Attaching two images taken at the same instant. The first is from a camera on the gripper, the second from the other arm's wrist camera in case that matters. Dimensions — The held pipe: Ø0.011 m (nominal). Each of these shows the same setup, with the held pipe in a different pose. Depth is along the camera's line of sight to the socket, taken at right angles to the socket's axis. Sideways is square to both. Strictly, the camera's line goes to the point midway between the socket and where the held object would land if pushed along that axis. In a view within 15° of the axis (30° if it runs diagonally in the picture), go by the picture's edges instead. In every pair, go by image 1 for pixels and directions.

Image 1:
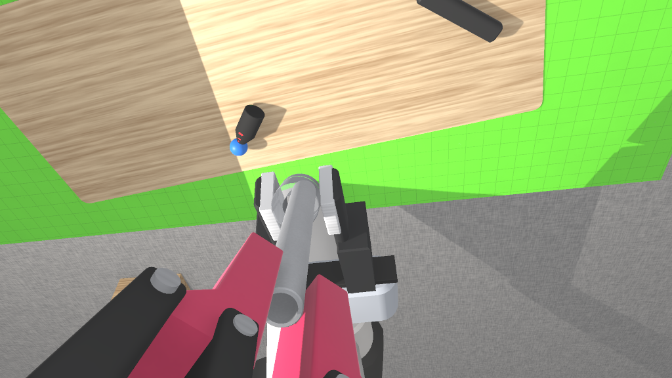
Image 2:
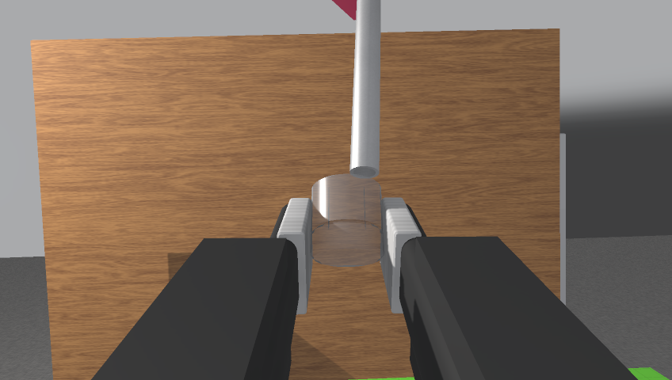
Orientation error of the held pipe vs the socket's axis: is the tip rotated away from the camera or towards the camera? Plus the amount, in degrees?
towards, 0.4°

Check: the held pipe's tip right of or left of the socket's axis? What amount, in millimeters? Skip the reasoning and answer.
right, 0.8 mm

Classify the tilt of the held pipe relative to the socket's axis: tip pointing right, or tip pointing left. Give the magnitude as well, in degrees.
left, 3.9°

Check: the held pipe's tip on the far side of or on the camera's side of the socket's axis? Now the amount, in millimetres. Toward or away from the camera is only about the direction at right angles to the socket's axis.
camera's side, 11.6 mm

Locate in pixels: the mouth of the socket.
[294, 206]

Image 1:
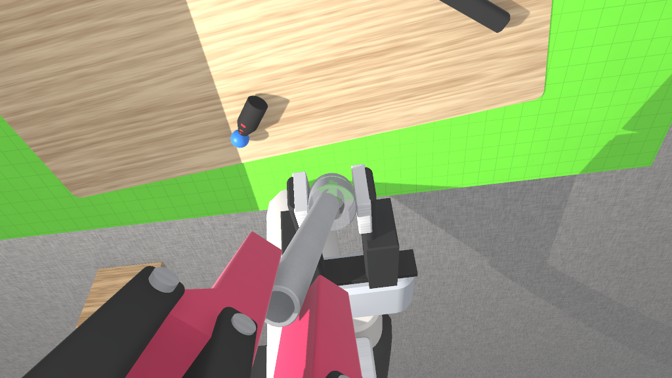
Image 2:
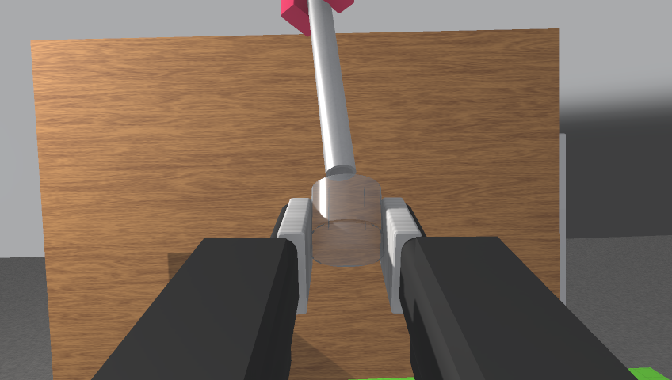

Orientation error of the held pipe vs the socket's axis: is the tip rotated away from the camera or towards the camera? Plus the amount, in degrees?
away, 3.5°

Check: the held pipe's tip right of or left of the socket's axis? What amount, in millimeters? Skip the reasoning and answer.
left, 2.3 mm

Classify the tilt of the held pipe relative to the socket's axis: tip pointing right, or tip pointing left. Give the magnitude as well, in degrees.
right, 6.3°

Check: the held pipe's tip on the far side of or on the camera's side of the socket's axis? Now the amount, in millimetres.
camera's side, 4.4 mm

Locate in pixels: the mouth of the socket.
[332, 208]
